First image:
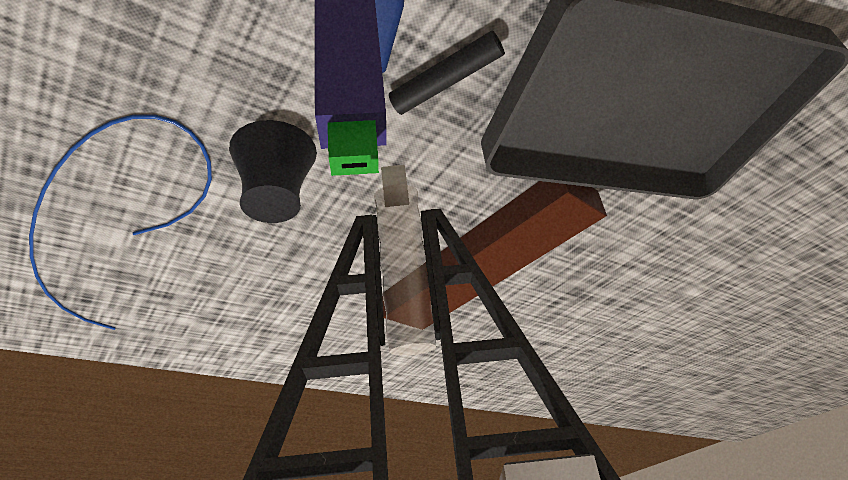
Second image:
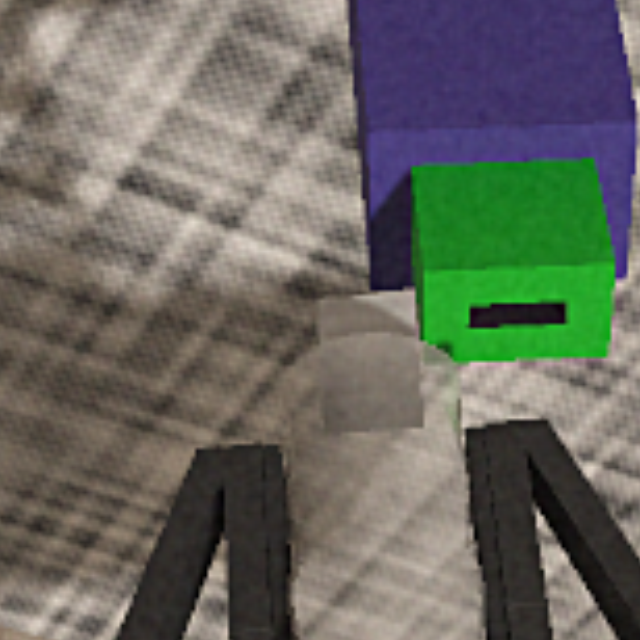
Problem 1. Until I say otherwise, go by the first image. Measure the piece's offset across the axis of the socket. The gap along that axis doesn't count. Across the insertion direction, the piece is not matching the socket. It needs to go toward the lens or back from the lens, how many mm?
Toward the lens, 1.8 mm.
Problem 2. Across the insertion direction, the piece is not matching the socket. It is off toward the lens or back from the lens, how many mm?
Back from the lens, 1.8 mm.
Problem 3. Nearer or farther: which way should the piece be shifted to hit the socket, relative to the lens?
Nearer
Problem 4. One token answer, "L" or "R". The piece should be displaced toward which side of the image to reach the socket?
L
